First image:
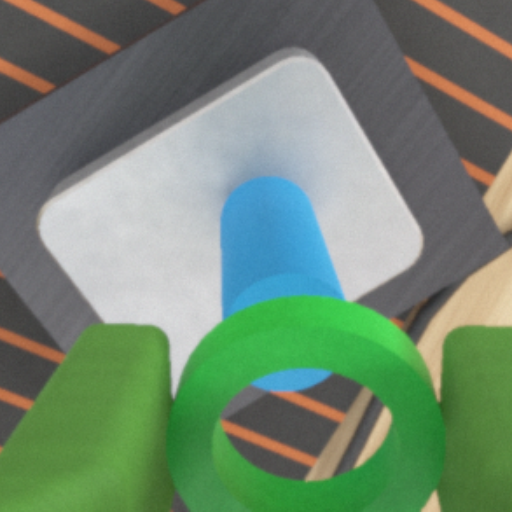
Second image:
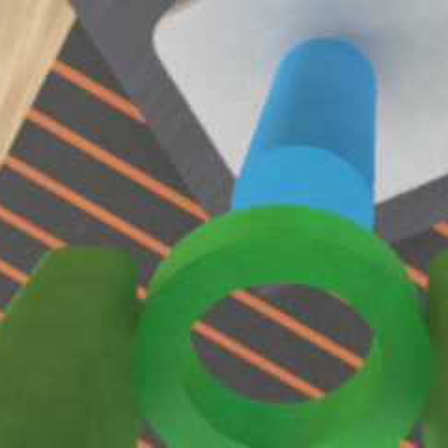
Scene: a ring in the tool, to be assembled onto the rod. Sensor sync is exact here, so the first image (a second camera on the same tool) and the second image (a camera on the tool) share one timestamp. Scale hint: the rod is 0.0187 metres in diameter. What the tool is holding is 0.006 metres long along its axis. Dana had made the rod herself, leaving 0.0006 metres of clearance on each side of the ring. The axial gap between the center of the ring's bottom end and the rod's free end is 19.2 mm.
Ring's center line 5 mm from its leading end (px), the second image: (281, 360)
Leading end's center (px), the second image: (281, 327)

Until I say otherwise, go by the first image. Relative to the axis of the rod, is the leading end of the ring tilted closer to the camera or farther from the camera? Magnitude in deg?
1 degree closer
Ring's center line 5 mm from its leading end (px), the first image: (305, 441)
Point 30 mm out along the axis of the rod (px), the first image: (318, 498)

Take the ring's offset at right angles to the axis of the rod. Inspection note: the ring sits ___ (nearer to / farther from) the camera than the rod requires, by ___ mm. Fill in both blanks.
Nearer to, 2 mm

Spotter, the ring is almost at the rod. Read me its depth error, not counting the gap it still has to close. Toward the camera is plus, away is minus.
+2 mm
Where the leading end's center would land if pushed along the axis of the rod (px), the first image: (288, 320)
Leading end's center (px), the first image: (305, 409)
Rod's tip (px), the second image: (301, 209)
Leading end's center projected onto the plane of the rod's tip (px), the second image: (300, 224)
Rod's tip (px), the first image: (288, 333)
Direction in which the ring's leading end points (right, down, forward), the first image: [0.00, -0.25, 0.97]

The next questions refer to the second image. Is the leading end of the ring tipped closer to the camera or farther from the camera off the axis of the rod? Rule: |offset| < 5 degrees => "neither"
neither

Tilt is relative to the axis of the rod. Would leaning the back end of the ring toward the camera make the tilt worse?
Yes

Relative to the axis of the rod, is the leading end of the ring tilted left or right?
Left

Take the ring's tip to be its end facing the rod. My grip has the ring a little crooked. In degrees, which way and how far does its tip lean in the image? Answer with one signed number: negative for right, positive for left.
7°
